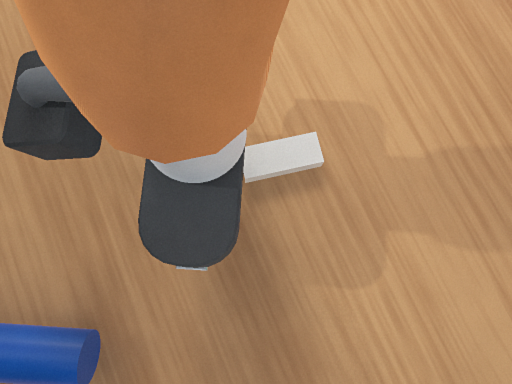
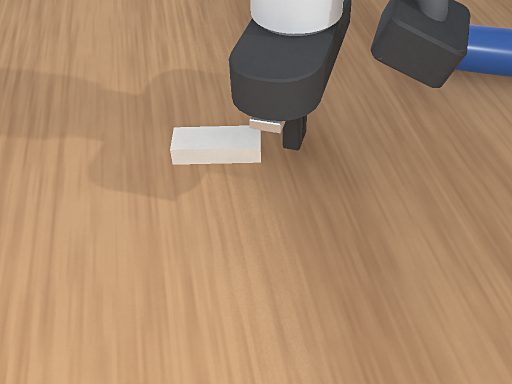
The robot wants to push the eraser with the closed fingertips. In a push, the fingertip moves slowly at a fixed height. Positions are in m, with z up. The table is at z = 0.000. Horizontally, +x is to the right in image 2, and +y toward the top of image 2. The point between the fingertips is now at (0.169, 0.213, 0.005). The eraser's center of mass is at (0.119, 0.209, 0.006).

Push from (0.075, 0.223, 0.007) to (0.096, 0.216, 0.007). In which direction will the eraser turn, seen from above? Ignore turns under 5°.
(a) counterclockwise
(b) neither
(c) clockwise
b
